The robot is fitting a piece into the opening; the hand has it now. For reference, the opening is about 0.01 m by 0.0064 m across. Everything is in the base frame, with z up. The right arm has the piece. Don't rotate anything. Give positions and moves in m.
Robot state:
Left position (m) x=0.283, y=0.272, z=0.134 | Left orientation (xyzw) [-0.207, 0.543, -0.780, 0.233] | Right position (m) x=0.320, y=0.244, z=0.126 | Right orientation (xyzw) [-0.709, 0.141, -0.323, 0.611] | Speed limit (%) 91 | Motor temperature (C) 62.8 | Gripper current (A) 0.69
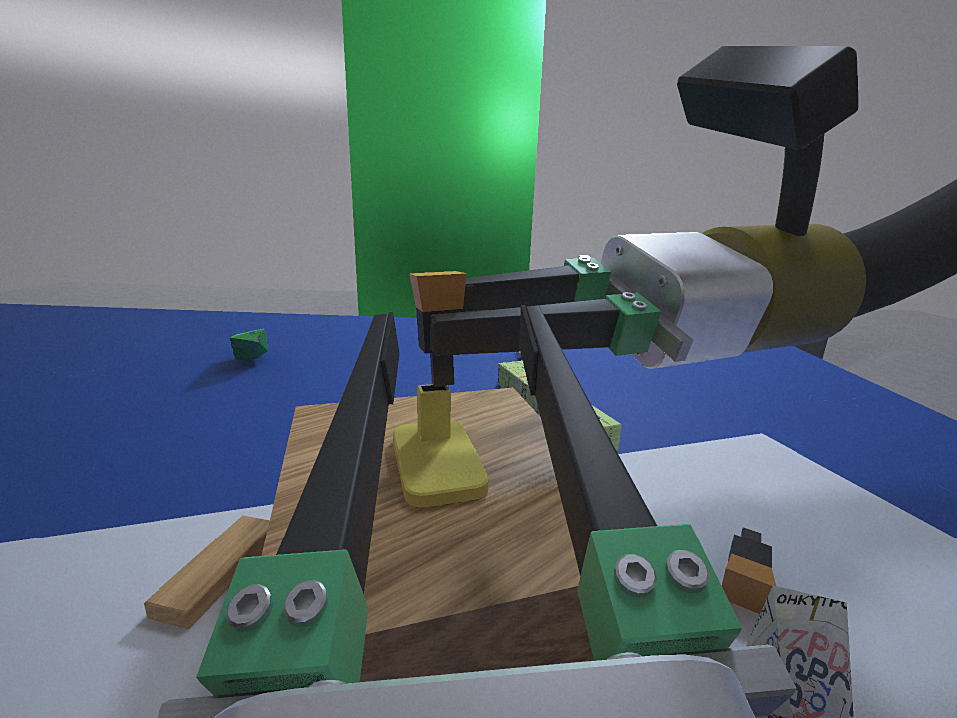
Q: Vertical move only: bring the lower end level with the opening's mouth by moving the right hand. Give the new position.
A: x=0.320, y=0.244, z=0.125
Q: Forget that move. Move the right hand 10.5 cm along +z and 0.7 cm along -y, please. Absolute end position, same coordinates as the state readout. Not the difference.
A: x=0.320, y=0.237, z=0.231
